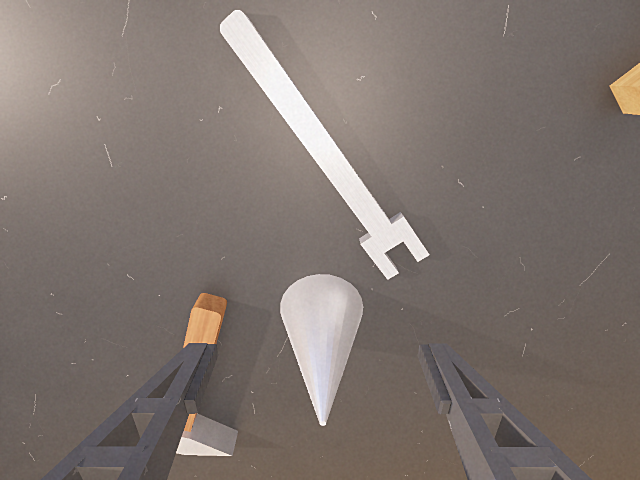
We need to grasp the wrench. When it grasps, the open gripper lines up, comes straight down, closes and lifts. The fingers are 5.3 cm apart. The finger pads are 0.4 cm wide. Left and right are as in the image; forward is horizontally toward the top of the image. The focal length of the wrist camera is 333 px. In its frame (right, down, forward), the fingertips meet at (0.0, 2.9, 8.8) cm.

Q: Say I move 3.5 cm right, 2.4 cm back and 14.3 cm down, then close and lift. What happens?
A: The fingers miss it, and close on air.

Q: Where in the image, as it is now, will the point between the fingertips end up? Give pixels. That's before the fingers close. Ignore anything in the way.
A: (369, 223)
